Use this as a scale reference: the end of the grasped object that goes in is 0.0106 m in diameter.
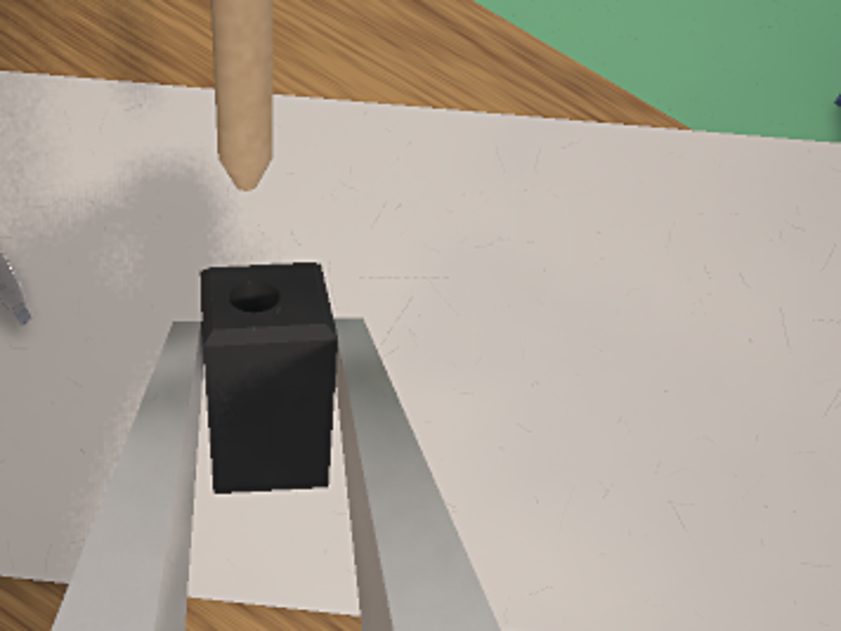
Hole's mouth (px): (254, 297)
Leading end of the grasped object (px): (246, 185)
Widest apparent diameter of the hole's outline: 52 px
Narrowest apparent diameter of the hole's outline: 30 px
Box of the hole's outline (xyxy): [228, 282, 280, 312]
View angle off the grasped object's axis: 62 degrees
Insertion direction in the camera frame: [0.03, 0.74, 0.67]
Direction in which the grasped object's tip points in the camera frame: [0.03, 0.74, 0.67]
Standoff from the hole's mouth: 24 mm
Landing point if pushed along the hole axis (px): (248, 286)
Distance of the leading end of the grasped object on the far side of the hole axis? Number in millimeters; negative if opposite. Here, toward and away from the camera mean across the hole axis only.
4
